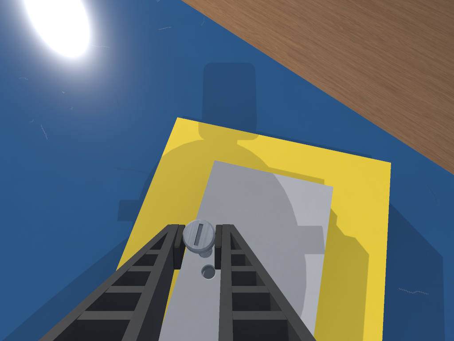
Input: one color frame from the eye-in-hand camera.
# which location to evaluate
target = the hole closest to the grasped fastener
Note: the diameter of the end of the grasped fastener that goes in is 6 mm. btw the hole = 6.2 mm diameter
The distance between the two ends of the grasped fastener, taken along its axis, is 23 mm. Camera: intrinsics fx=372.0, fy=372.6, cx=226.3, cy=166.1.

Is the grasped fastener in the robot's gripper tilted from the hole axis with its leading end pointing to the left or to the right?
right
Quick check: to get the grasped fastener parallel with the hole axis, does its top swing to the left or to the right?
right
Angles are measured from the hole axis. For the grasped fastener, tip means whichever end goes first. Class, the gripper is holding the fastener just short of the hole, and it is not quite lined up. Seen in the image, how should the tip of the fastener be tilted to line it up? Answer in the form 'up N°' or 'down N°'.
down 3°
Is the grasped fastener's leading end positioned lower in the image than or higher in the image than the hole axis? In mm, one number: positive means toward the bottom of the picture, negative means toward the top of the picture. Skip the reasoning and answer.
-0.8
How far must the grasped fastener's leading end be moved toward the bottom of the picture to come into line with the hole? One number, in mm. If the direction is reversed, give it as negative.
0.8
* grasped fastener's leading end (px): [205, 250]
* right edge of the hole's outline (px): [215, 272]
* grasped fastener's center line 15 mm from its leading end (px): [201, 240]
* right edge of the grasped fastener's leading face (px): [212, 250]
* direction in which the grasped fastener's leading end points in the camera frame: [0.05, 0.45, 0.89]
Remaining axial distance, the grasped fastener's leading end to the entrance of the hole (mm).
Can't tell exactly when looking along the axis: about 18 to 38 mm. A side view would help.
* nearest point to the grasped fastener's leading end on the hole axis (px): [205, 252]
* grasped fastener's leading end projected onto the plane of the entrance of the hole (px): [208, 270]
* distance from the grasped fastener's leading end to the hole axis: 0.8 mm
